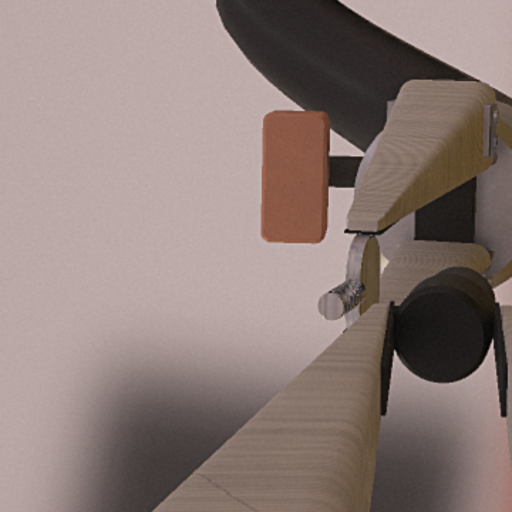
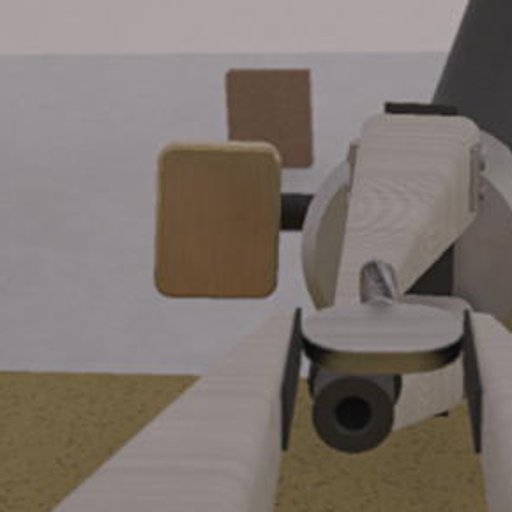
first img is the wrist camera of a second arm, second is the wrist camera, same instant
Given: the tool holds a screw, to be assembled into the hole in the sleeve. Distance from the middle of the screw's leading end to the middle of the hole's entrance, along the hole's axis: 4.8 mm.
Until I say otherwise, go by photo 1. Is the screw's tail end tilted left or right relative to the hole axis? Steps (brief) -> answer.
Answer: Leading end at [330, 306]
30 mm back along its center line: [370, 280]
If it were straight, that would be at [365, 275]
The difference has a component of 5.1 px right
At about 4.18 px/mm, that's 5.1 / 4.18 = 1.2 mm
Its tail end leans asin(1.2 / 30) = 2° that way, so its leading end points left
So: Right

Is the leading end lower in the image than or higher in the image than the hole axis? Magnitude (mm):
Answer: Lower, 3.2 mm

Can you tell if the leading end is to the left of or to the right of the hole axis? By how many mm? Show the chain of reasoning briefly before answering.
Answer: Leading end at [330, 306], hole at [459, 302]
Gap along the axis ≈ 4.8 mm
Pushed straight in, it lands at [324, 312]
Its miss has a component of 135.0 px left
Scale that way ≈ 4.96 px/mm
Offset = 135.0 / 4.96 = 27.2 mm
So: Left, 27.2 mm

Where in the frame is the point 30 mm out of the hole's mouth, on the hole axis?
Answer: [478, 270]

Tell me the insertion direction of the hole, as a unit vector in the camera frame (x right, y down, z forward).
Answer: [-0.17, 0.11, -0.98]

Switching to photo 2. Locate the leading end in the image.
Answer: [377, 274]

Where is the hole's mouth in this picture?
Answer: [352, 415]

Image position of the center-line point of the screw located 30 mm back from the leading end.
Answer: [383, 355]

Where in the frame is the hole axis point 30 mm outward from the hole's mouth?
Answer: [347, 505]

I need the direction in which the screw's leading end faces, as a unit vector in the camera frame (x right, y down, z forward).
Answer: [-0.02, -0.26, 0.97]

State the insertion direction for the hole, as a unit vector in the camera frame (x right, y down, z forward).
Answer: [0.02, -0.22, 0.98]

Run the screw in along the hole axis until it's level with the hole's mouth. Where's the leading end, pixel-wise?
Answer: [377, 265]

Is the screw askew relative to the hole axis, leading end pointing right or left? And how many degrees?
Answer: Left, 2°
